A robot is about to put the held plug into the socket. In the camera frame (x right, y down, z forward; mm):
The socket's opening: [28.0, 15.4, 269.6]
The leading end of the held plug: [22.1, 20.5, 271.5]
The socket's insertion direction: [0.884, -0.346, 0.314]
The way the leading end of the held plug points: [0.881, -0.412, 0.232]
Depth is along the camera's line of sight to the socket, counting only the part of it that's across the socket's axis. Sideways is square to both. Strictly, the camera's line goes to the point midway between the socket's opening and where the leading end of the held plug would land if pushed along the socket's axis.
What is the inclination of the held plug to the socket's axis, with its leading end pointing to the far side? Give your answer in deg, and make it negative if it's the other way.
-5
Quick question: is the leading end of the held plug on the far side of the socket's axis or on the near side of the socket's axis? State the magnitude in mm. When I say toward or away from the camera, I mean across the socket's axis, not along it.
Far side, 4.4 mm
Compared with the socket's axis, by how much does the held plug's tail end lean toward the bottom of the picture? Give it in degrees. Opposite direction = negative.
3
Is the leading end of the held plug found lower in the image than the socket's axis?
Yes
